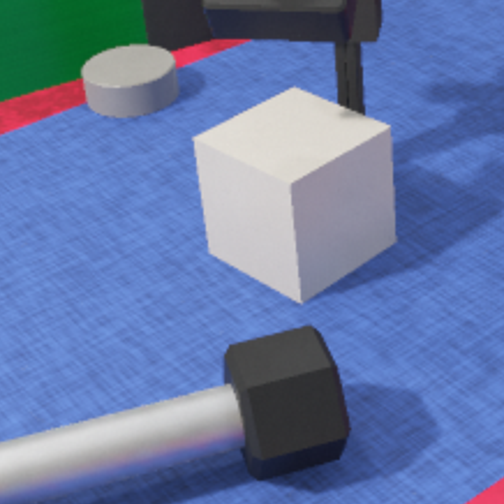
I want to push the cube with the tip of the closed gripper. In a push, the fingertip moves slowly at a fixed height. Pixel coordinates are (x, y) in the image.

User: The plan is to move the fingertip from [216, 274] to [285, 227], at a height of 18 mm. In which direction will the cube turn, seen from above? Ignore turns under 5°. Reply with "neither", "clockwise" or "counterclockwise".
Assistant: neither
